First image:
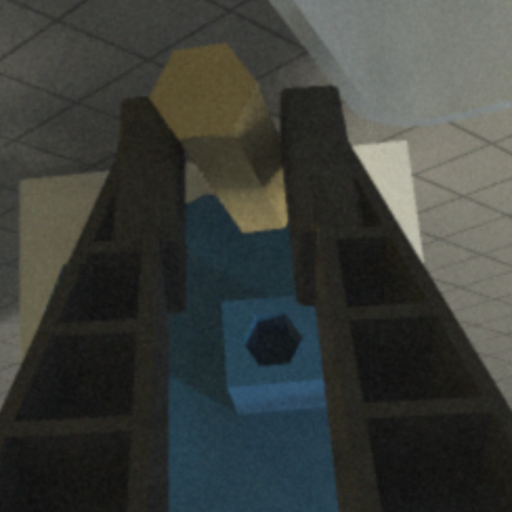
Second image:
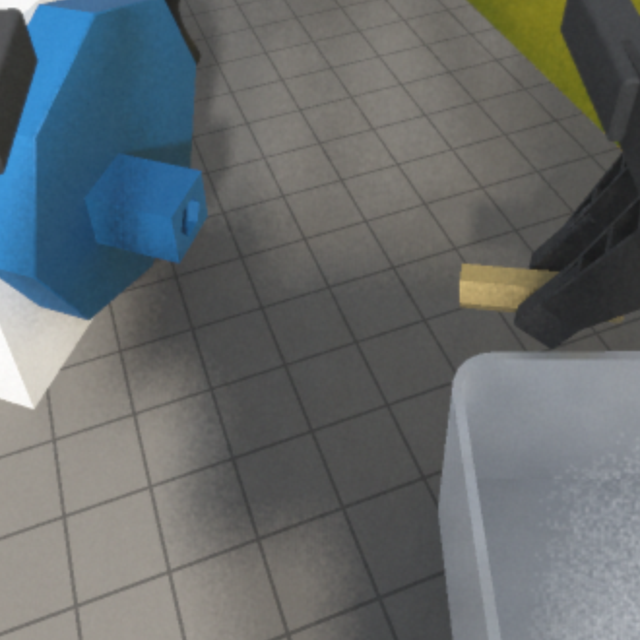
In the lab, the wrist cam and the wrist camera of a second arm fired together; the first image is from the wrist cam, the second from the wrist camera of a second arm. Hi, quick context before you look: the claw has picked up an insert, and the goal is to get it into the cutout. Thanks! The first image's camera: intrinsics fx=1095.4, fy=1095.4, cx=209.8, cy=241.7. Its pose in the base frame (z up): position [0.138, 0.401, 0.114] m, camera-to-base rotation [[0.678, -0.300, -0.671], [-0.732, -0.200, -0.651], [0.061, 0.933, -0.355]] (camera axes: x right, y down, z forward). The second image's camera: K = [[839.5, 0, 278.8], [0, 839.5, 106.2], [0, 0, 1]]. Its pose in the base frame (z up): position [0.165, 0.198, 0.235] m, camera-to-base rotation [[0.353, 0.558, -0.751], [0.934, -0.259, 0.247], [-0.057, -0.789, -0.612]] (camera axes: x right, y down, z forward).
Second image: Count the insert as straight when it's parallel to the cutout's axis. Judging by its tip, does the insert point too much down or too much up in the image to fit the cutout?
down
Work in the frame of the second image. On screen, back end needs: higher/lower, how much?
Lower, 8.0°
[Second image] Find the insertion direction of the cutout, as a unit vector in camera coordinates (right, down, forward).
[-0.94, -0.17, 0.31]
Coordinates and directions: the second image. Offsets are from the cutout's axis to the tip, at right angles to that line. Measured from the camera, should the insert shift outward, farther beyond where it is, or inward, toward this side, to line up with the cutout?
Outward
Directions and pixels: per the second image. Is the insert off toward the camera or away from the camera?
toward the camera
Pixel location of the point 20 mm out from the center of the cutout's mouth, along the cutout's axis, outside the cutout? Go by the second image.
(249, 230)
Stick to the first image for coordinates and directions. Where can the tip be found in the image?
(260, 195)
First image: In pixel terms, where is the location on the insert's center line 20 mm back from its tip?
(236, 152)
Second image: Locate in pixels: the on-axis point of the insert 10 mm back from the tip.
(498, 288)
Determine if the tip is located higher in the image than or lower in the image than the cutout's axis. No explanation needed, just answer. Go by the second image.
lower
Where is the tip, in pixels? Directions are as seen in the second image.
(461, 285)
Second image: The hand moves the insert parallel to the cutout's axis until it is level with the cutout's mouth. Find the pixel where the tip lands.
(186, 220)
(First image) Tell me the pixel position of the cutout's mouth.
(272, 339)
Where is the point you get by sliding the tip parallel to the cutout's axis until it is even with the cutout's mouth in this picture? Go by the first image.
(285, 343)
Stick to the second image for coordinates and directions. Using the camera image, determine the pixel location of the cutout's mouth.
(190, 216)
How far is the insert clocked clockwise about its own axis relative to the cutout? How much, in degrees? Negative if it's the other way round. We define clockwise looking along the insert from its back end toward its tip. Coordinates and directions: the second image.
0.9
